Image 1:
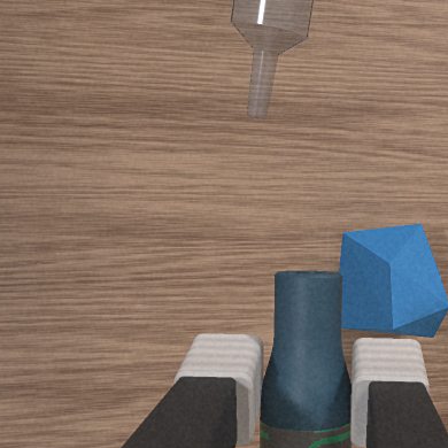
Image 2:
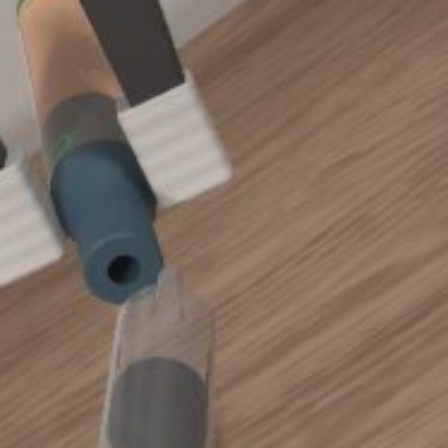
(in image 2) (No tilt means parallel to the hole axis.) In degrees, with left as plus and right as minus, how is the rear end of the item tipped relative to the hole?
+10°

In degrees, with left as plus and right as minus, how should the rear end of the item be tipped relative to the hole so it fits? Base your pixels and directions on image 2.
-10°

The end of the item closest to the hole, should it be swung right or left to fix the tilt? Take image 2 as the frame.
It should be swung left.

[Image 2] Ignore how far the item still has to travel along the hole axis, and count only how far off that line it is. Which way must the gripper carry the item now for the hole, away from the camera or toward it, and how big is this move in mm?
Away from the camera, 11.1 mm.

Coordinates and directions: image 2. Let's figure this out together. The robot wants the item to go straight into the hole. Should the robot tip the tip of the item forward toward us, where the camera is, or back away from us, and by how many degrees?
Forward toward us, 6 degrees.

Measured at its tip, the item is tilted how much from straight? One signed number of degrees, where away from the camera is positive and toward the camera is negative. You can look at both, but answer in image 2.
+6°

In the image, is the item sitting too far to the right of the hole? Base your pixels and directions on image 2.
Yes

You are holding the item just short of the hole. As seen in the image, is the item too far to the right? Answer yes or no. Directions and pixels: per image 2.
Yes
